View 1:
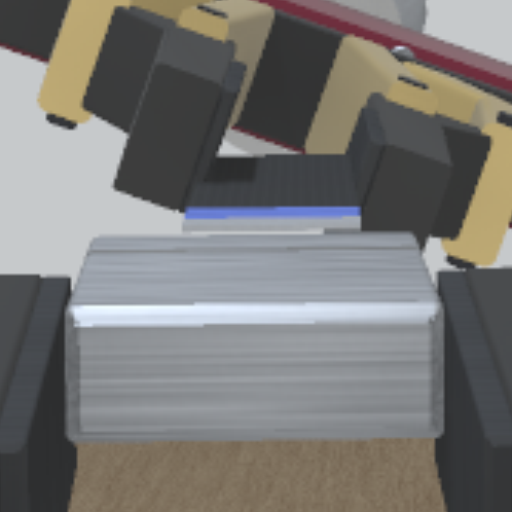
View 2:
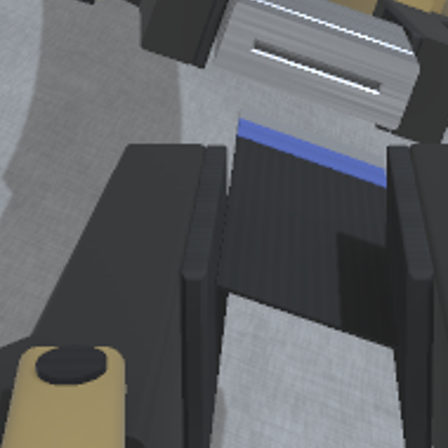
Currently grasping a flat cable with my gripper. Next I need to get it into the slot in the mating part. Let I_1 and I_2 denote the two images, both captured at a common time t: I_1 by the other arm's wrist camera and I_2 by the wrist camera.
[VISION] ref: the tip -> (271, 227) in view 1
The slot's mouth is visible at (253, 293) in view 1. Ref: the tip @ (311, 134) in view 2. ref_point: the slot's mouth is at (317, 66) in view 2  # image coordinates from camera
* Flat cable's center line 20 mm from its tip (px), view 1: (274, 194)
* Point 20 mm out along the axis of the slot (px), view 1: (253, 240)
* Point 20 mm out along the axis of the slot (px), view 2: (324, 108)
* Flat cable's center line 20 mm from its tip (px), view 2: (312, 196)
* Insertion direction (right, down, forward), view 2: [-0.04, -0.16, 0.99]
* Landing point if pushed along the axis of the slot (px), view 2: (302, 68)
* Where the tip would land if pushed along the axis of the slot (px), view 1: (275, 304)
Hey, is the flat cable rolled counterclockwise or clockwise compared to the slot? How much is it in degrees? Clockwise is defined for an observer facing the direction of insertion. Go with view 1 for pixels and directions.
0°
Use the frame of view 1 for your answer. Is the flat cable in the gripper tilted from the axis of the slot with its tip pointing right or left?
Left
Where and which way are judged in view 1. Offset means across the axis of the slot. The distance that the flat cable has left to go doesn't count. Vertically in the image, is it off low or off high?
Low
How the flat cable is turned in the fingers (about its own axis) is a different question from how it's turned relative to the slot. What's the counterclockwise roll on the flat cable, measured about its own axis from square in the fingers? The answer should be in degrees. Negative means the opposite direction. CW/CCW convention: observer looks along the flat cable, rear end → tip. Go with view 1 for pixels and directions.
-20
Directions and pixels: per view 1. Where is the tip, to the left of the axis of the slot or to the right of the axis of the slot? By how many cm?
Right, 0.18 cm
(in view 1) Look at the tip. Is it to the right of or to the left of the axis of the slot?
Right
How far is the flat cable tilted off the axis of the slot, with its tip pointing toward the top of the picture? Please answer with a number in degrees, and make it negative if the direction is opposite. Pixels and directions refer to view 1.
2
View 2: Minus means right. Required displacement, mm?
-2.1 mm
